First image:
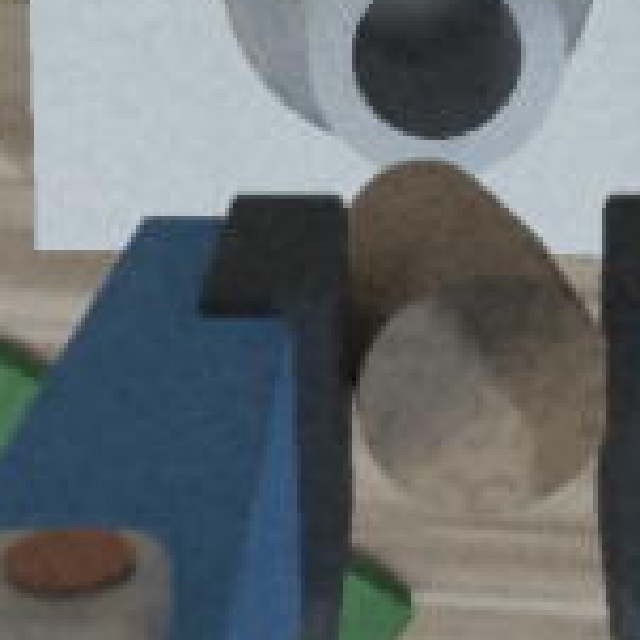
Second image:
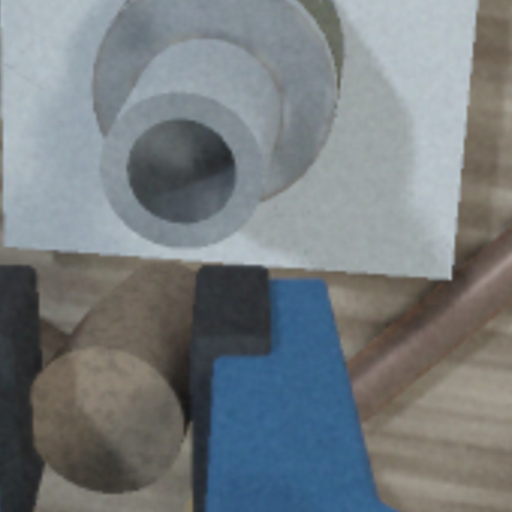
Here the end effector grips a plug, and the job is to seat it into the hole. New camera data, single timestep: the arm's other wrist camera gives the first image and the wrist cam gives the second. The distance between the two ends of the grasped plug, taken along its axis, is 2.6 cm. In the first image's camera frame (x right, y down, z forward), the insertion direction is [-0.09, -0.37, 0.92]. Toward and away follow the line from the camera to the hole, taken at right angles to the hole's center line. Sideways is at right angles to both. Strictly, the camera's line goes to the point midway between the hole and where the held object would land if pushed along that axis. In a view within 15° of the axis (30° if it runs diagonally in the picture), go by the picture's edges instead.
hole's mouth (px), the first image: (437, 56)
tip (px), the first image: (421, 234)
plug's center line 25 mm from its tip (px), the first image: (486, 393)
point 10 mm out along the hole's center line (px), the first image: (447, 88)
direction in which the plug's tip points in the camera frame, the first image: [-0.16, -0.39, 0.91]
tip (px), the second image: (167, 307)
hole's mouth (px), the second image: (181, 172)
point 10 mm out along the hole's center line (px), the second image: (170, 199)
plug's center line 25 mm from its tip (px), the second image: (106, 419)
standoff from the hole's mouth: 43.0 mm
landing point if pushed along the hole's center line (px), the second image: (215, 168)
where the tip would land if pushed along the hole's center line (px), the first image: (384, 65)
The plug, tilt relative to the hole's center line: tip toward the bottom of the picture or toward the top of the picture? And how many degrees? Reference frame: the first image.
up, 1.2 degrees
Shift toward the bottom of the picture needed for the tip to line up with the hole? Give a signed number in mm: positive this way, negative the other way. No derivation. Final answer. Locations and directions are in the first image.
-0.6
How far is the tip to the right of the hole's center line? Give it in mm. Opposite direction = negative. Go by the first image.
-4.3
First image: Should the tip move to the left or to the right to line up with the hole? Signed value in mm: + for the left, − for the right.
-4.3
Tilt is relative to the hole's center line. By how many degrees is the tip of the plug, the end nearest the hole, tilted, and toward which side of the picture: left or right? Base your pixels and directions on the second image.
4.1° to the right
